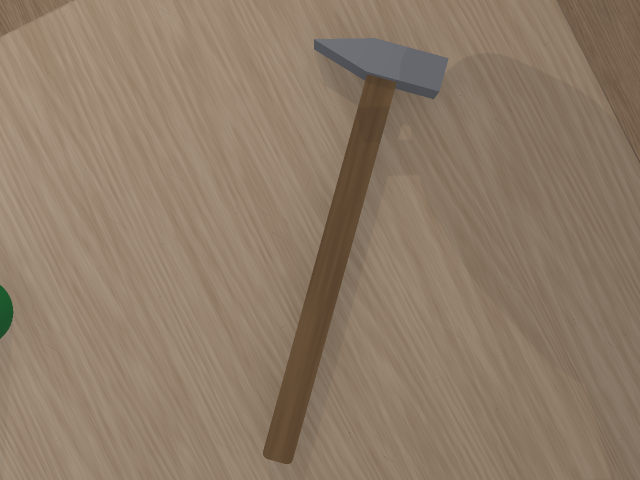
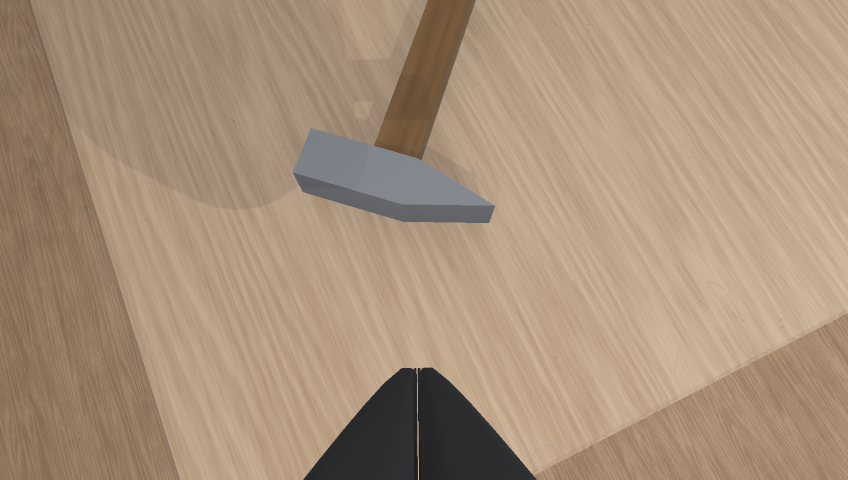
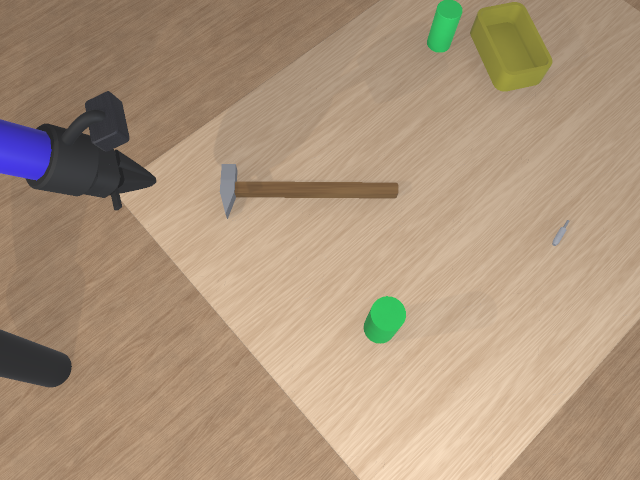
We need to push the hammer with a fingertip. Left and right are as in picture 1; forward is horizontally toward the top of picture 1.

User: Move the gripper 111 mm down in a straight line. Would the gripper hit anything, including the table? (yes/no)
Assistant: yes
